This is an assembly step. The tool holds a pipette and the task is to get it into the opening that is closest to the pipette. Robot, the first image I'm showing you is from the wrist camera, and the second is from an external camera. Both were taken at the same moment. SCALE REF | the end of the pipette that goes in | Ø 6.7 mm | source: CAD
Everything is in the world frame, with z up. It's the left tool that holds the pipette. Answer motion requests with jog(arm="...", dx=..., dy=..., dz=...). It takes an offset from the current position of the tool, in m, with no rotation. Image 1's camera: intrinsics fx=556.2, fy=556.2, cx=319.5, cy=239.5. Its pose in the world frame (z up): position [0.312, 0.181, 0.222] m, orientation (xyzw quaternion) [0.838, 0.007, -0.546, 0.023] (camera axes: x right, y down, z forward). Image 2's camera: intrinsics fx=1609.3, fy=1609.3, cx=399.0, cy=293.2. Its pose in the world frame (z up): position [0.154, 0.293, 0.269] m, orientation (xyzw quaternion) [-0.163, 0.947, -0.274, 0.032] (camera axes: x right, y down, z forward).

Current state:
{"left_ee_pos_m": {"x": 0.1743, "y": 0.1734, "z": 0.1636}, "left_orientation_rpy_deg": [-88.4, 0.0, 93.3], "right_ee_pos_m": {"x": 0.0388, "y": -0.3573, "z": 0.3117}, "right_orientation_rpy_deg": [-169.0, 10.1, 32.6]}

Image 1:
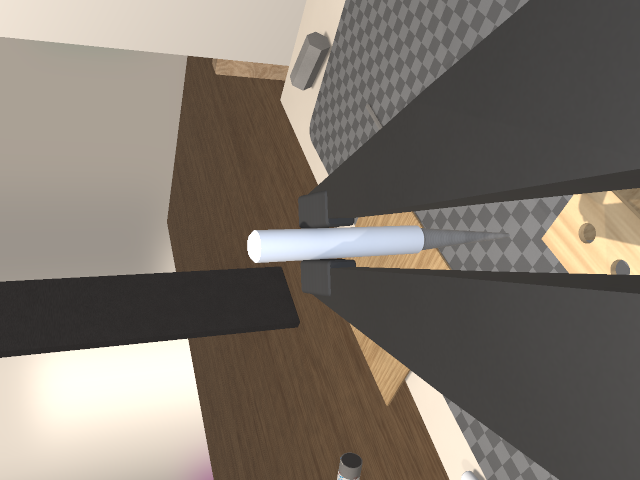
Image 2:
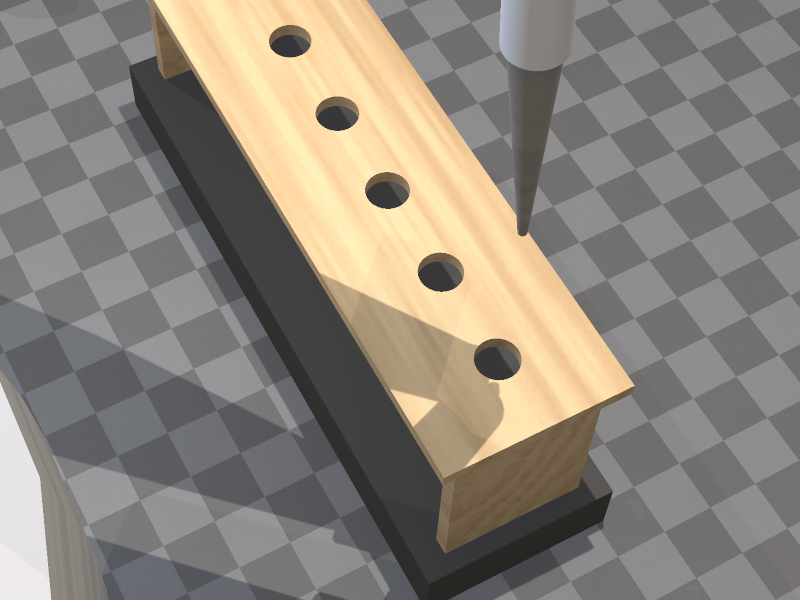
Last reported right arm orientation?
[-169.0, 10.1, 32.6]
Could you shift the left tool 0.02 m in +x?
jog(arm="left", dx=0.0200, dy=0.0000, dz=0.0000)
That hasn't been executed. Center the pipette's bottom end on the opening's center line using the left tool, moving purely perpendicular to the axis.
jog(arm="left", dx=0.0006, dy=-0.0003, dz=0.0000)
